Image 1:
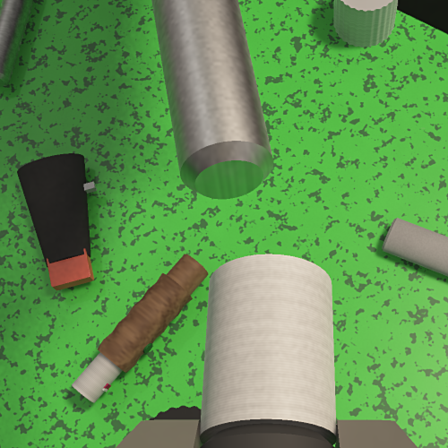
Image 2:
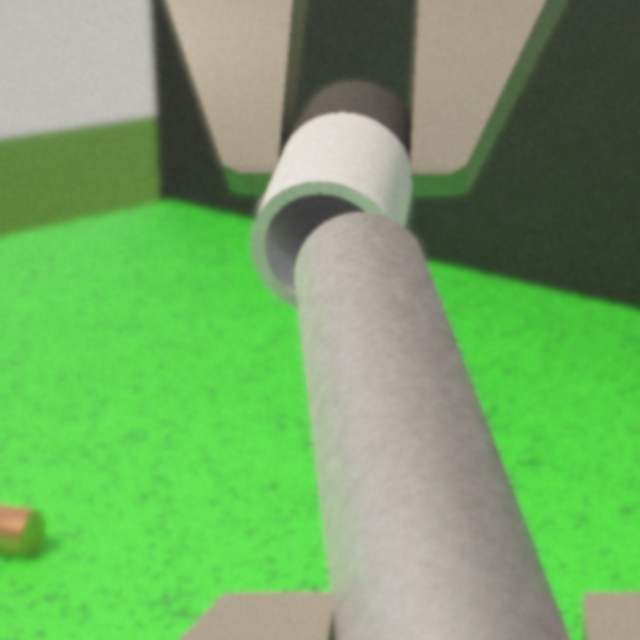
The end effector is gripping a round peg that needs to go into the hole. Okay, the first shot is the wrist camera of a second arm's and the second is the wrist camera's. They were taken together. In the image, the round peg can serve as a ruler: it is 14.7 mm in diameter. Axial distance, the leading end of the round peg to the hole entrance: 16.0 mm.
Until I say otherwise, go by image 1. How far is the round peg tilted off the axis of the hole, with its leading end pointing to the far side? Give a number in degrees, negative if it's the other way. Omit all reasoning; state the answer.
5.5
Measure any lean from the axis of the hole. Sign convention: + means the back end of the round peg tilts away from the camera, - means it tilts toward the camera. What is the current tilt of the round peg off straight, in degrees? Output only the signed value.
-5.5
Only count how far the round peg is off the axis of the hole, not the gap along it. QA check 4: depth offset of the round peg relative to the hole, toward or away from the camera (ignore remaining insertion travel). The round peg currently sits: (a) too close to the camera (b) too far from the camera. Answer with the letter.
a
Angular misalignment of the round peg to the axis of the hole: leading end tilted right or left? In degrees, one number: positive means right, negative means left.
11.6
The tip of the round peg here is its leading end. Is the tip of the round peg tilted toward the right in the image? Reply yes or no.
yes
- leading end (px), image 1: x=229, y=180
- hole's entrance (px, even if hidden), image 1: x=270, y=286
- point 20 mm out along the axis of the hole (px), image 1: x=272, y=180
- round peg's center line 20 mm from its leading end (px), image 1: x=209, y=77
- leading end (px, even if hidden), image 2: x=359, y=270
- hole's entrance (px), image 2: x=324, y=250
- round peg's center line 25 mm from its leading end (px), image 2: x=381, y=356
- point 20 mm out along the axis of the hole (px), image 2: x=301, y=326
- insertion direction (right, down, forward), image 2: [0.03, -0.54, 0.84]
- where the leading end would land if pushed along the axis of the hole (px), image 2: x=374, y=213
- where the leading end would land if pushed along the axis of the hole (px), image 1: x=224, y=269
